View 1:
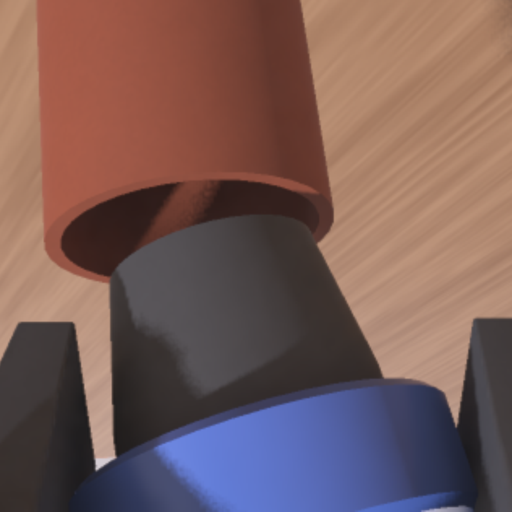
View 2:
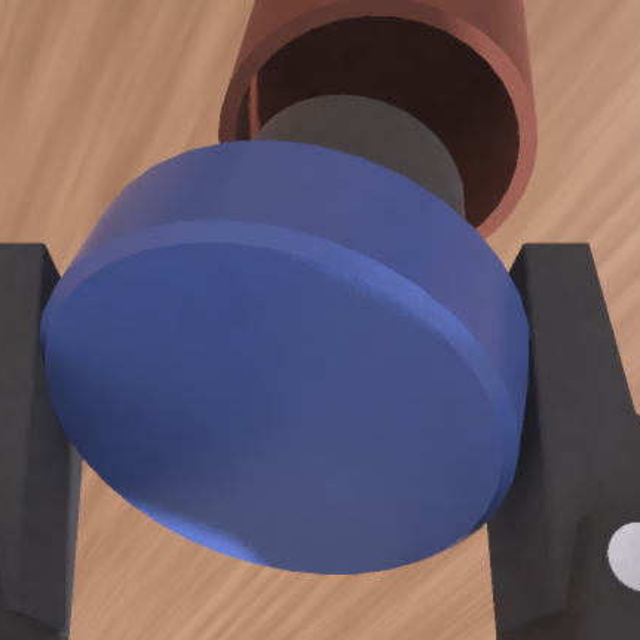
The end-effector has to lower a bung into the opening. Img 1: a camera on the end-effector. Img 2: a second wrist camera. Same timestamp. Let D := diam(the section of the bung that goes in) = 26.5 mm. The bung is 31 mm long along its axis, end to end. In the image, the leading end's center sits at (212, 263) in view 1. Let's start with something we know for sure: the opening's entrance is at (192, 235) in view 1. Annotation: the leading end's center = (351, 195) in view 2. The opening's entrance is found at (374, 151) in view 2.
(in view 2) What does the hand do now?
Tilt the bung's tail end 8° to the right, pivoting on its leading end. Move the bung 2 mm to the right and 2 mm nearer to the camera. Then guide it straight in.
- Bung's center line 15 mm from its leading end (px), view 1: (248, 402)
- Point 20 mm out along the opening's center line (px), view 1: (210, 422)
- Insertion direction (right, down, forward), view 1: [-0.16, -0.88, 0.44]
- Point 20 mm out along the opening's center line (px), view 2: (361, 282)
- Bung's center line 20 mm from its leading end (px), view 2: (300, 333)
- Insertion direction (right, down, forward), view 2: [0.12, -0.70, 0.71]
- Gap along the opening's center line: 4 mm
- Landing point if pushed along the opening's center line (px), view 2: (354, 170)
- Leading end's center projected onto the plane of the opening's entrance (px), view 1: (208, 224)
